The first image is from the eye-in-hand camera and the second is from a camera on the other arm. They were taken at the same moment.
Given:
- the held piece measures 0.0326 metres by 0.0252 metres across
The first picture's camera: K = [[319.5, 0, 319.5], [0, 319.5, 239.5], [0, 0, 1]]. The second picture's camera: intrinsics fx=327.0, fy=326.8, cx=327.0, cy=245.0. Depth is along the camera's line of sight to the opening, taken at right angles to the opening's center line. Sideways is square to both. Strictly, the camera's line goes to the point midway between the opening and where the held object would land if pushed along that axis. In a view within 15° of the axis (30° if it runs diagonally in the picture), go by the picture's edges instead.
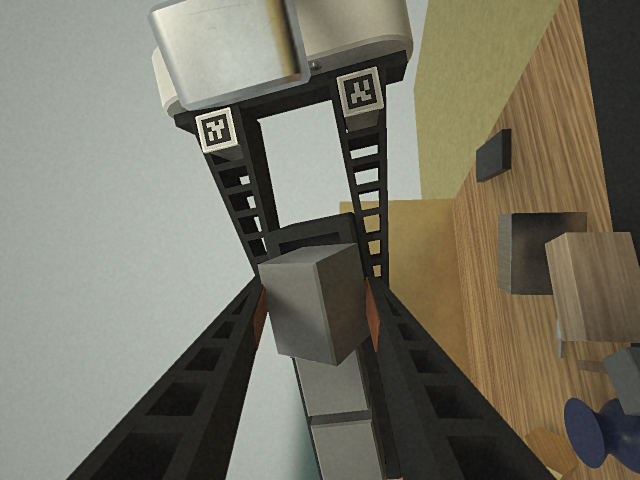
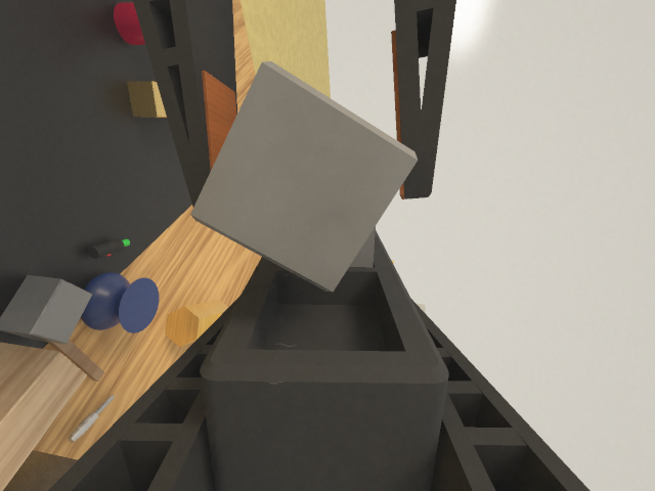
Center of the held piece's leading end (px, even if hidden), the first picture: (337, 286)
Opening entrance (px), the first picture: (316, 276)
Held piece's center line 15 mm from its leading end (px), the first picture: (313, 301)
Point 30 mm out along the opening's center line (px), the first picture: (303, 298)
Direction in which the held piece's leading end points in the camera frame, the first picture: [0.59, -0.23, 0.78]
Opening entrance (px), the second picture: (326, 301)
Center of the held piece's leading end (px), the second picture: (278, 233)
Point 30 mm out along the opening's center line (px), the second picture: (328, 155)
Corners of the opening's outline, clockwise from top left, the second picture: (276, 270), (376, 271), (405, 351), (246, 349)
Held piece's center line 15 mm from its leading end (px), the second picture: (314, 168)
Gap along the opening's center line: 14.4 mm
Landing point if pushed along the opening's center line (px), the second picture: (280, 296)
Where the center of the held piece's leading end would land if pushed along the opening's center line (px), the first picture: (340, 276)

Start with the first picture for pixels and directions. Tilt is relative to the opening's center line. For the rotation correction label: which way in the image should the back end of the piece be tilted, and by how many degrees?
Right, 23°

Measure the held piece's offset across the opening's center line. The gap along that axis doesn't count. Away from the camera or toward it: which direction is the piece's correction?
Away from the camera.

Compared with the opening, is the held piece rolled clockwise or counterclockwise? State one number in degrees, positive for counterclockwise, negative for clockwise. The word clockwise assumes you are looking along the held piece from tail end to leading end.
-1

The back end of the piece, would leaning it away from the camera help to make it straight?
No

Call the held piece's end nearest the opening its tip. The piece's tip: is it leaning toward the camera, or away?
toward

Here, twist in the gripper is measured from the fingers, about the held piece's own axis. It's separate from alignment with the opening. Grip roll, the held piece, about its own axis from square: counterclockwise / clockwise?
Counterclockwise
